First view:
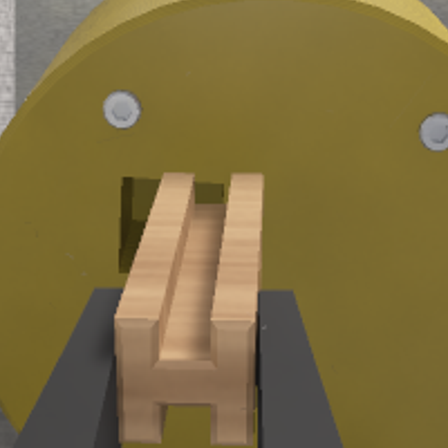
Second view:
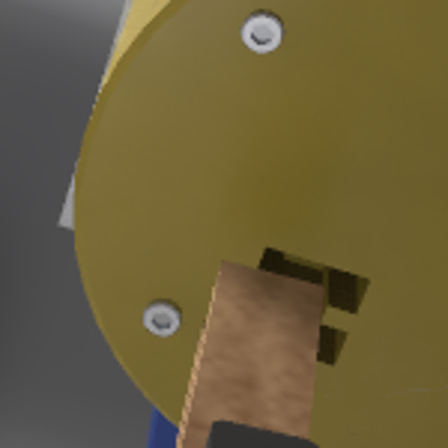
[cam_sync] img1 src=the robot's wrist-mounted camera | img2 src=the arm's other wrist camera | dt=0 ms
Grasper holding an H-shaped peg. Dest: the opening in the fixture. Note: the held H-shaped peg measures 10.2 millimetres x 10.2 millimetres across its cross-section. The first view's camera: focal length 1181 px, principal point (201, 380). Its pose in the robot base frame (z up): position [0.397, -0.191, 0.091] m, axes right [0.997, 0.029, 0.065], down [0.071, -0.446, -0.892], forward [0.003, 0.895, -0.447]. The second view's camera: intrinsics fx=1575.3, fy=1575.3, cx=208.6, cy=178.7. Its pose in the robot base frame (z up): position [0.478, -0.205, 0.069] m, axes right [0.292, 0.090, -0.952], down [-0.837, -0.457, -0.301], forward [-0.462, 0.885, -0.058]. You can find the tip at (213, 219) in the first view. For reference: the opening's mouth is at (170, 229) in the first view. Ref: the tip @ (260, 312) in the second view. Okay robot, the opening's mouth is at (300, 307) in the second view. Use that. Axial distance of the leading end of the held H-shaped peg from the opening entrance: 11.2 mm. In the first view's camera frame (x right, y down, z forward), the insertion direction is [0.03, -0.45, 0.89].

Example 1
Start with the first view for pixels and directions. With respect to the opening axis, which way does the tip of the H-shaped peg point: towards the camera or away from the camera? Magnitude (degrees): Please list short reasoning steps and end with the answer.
If it were straight, the H-shaped peg would be seen about 19° from end-on
It's seen about 18° from end-on
Its tail end leans 19 - 18 = 1° towards the camera, so its tip points away from the camera
Answer: Away, 1 degree

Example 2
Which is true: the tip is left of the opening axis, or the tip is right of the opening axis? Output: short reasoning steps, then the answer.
Tip at (213, 219), opening at (170, 229)
Gap along the axis ≈ 11.2 mm
Pushed straight in, it lands at (215, 187)
Its miss has a component of 40.4 px right
Scale that way ≈ 8.73 px/mm
Offset = 40.4 / 8.73 = 4.6 mm
Answer: Right

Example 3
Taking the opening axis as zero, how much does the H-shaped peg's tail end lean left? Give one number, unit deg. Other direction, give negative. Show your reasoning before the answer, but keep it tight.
Tip at (213, 219)
30 mm back along its center line: (194, 329)
If it were straight, that would be at (206, 337)
The difference has a component of 12.9 px left
At about 12.16 px/mm, that's 12.9 / 12.16 = 1.1 mm
Its tail end leans asin(1.1 / 30) = 2° that way, so its tip points right
Answer: +2

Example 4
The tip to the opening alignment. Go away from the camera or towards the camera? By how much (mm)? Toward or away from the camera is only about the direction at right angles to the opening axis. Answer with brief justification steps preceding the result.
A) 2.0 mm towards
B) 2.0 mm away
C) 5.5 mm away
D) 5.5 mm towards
The first view: tip at (213, 219), opening at (170, 229)
The second view: tip at (260, 312), opening at (300, 307)
Let g be the gap along the axis, d the offset away from the first view's camera, and s the offset to the right in the first view
s ≈ 4.6 mm
In the first view it looks -1.7 mm out along the axis: 0.33 g + 0.94 d - 0.05 s = -1.7
In the second view it looks 0.8 mm out along the axis: 0.53 g + 0.26 d - 0.81 s = 0.8
Solving: g = 11.2 mm, d = -5.5 mm
Answer: C

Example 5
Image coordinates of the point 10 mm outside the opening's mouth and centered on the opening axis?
(165, 259)

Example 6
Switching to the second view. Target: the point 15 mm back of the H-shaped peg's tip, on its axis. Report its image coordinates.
(245, 404)

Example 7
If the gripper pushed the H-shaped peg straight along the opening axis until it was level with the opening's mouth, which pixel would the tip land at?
(267, 255)

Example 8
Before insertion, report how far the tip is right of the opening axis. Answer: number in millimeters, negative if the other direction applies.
-4.0

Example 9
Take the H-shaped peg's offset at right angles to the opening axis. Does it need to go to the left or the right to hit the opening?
right
